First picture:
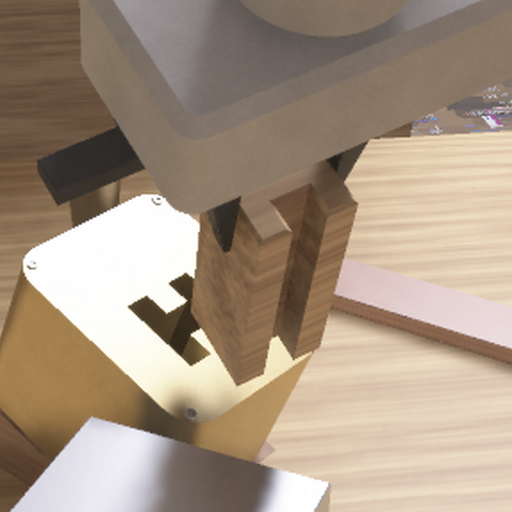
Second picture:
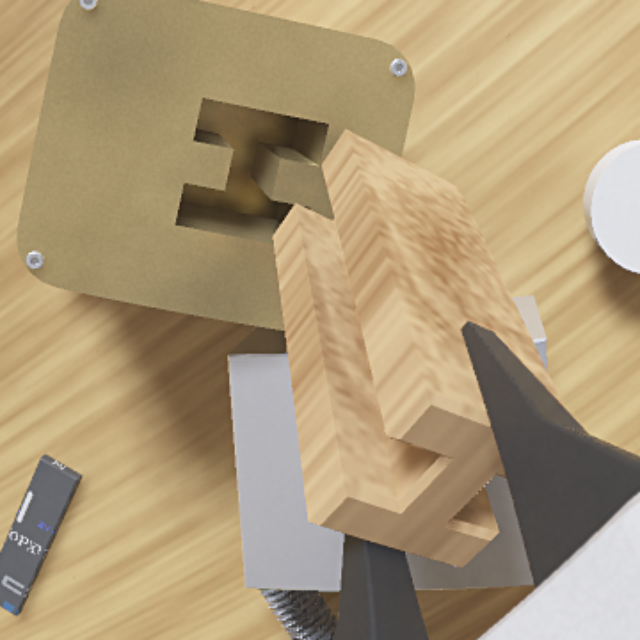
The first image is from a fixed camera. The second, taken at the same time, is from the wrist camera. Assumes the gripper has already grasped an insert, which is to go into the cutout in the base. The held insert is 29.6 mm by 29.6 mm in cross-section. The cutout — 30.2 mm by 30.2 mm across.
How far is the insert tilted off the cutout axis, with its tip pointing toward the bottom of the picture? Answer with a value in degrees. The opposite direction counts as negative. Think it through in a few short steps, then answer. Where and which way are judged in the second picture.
Tip at (365, 209)
50 mm back along its center line: (407, 352)
If it were straight, that would be at (436, 259)
The difference has a component of 96.3 px toward the bottom of the picture
At about 5.58 px/mm, that's 96.3 / 5.58 = 17.3 mm
Its tail end leans asin(17.3 / 50) = 20° that way, so its tip points toward the top of the picture
Answer: -20
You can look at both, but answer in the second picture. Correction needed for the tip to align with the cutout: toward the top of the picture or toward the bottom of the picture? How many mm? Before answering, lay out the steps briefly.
Tip at (365, 209), cutout at (252, 174)
Gap along the axis ≈ 16.7 mm
Pushed straight in, it lands at (347, 197)
Its miss has a component of 24.7 px toward the bottom of the picture
Scale that way ≈ 4.23 px/mm
Offset = 24.7 / 4.23 = 5.8 mm
Answer: up, 5.8 mm
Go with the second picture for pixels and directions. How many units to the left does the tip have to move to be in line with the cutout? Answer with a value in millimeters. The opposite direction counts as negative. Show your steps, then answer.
Tip at (365, 209), cutout at (252, 174)
Gap along the axis ≈ 16.7 mm
Pushed straight in, it lands at (347, 197)
Its miss has a component of 95.8 px to the right
Scale that way ≈ 4.23 px/mm
Offset = 95.8 / 4.23 = 22.6 mm
Answer: 22.6
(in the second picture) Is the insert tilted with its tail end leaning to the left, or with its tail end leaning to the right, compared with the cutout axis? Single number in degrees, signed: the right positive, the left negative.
-4
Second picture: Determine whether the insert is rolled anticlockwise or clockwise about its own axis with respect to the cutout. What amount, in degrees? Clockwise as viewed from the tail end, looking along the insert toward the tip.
clockwise, 16°
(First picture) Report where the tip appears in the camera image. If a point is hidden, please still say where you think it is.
(254, 331)
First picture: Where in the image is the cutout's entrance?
(188, 317)
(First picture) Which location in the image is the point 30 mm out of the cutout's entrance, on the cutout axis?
(216, 254)
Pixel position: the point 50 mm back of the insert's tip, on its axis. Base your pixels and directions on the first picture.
(269, 248)
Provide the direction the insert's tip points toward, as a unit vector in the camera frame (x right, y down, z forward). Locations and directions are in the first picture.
[-0.02, 0.49, 0.87]
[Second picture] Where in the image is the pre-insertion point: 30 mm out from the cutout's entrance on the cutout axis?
(271, 195)
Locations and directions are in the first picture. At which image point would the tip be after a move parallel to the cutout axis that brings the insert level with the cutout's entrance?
(237, 365)
